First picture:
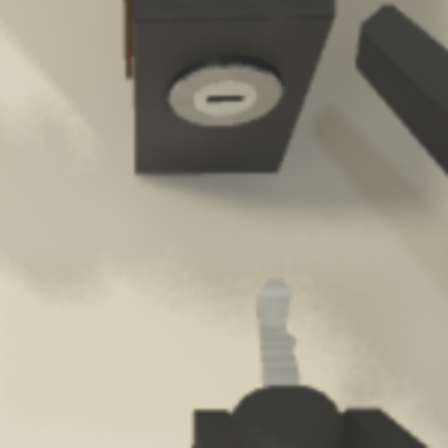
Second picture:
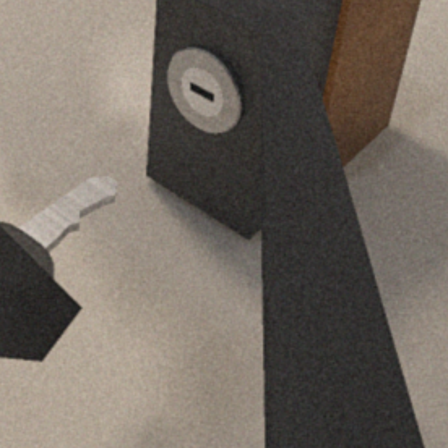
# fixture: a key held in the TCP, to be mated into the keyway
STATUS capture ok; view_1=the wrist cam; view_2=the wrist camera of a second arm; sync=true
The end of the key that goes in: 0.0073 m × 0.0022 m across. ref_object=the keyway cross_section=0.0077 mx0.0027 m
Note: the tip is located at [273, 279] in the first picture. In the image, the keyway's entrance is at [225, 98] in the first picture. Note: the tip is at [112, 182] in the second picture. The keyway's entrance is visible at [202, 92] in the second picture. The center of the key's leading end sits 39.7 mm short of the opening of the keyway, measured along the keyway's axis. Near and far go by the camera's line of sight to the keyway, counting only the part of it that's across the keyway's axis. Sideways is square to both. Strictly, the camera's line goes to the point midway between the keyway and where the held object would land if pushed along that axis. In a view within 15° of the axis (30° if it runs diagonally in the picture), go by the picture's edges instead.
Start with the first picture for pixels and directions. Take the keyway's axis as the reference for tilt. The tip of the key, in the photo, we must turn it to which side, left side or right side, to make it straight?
right

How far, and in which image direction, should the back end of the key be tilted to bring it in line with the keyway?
2° to the left

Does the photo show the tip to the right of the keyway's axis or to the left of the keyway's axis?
Right
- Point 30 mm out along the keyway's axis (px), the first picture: [229, 236]
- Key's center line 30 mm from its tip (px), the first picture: [284, 426]
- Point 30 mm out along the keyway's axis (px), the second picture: [115, 147]
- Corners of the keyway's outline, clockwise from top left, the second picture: [190, 81], [214, 94], [213, 103], [189, 90]
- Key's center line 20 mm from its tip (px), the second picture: [39, 236]
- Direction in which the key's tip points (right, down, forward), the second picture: [0.57, -0.38, 0.73]
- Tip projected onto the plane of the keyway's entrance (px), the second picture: [229, 103]
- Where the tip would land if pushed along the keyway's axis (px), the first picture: [267, 94]
